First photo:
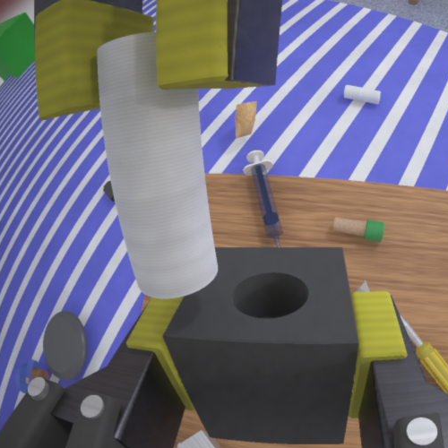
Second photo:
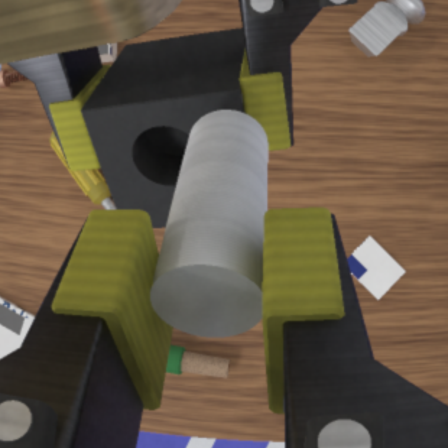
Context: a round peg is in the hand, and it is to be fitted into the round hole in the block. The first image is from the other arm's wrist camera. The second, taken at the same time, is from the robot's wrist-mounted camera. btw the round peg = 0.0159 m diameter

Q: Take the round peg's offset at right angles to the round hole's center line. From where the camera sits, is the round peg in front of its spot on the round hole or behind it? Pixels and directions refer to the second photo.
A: in front

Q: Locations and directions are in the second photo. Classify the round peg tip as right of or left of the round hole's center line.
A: right

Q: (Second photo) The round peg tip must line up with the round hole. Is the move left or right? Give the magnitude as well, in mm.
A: left, 12 mm
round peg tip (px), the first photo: (177, 273)
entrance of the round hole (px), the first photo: (269, 293)
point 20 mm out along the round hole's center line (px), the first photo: (262, 203)
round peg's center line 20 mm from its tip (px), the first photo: (156, 168)
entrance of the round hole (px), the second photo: (166, 157)
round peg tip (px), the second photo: (228, 144)
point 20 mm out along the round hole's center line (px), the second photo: (149, 213)
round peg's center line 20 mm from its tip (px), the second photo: (219, 208)
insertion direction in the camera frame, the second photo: [0.00, -0.51, 0.86]
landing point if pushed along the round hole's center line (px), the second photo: (231, 122)
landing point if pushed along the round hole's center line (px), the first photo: (187, 311)
